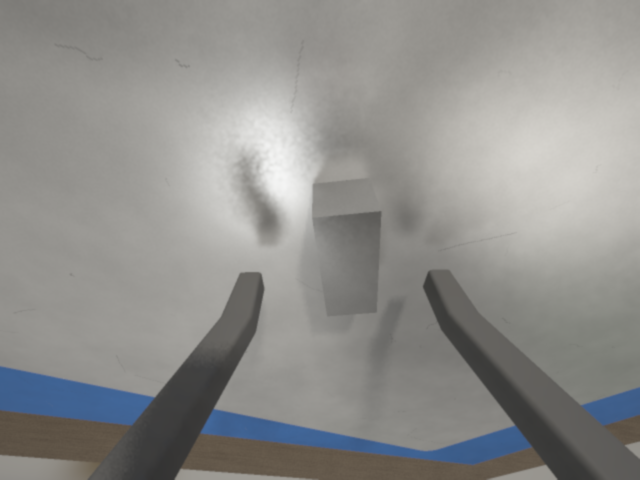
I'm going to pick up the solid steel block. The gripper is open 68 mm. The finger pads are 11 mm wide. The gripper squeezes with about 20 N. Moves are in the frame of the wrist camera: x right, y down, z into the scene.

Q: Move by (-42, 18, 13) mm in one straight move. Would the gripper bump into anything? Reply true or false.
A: true
